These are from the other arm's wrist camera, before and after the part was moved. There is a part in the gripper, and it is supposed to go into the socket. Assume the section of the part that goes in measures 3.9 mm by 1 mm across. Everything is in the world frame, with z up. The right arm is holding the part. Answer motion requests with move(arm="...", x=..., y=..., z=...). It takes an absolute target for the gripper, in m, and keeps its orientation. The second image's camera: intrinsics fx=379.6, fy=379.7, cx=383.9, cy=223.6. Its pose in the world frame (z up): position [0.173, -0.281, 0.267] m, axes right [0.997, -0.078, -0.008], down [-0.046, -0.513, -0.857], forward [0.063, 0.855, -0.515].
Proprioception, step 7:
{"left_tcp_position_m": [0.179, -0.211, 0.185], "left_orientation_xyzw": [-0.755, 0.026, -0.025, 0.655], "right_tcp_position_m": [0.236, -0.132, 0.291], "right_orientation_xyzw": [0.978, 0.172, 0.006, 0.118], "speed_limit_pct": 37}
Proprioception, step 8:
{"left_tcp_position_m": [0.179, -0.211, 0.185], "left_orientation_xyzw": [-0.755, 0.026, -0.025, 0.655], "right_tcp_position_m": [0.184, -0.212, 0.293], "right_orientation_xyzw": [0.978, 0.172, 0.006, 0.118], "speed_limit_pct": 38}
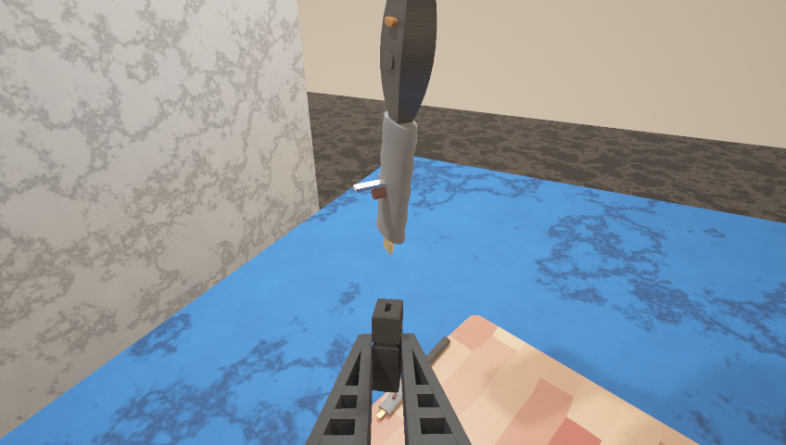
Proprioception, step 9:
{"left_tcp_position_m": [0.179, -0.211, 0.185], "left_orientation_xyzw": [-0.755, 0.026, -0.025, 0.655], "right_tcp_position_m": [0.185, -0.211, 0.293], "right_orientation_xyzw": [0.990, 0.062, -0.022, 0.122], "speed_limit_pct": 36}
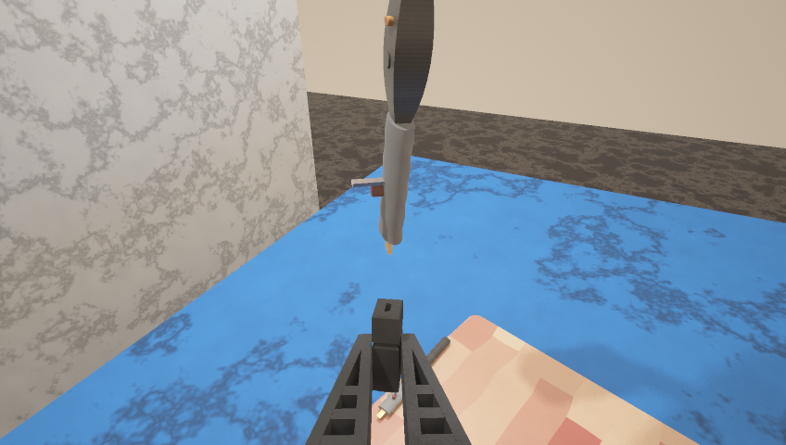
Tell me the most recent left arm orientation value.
[-0.755, 0.026, -0.025, 0.655]
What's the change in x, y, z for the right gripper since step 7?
[-0.051, -0.079, 0.002]
